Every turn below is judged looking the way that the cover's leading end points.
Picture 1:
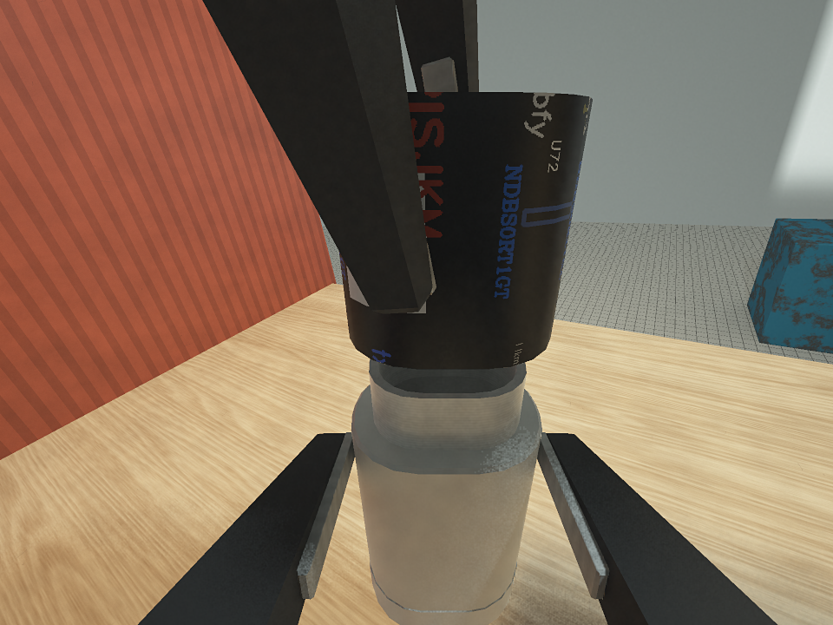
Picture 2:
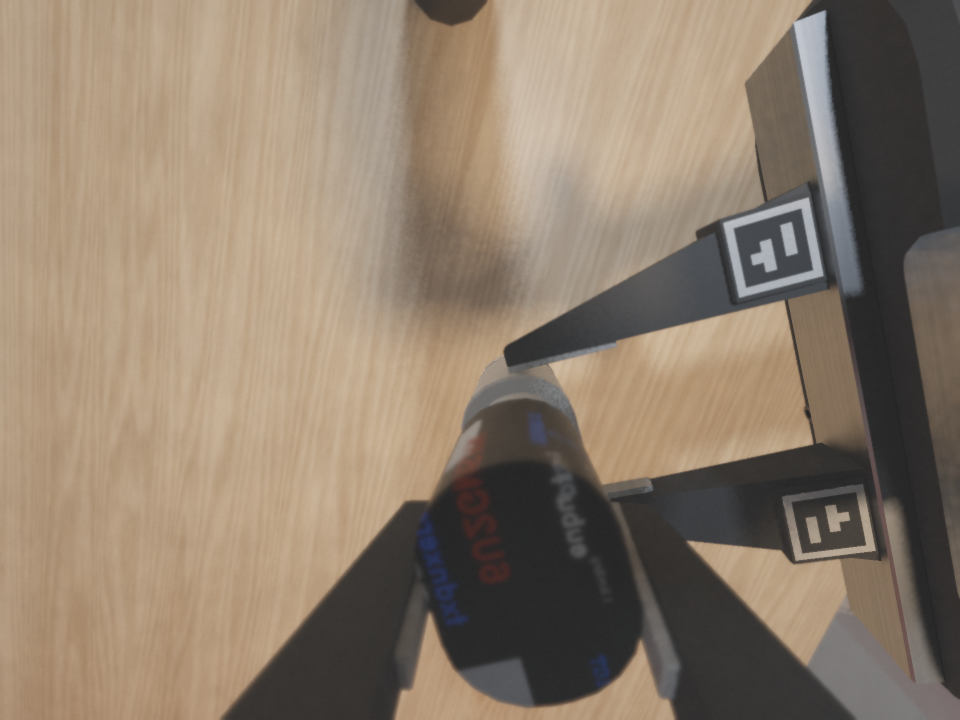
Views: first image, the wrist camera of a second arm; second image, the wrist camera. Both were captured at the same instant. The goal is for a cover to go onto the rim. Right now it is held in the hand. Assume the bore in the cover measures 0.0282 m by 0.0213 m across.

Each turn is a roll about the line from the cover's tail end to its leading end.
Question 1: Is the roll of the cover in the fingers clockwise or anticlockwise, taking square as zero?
anticlockwise
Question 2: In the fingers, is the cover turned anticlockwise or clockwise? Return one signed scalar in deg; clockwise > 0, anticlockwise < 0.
-16
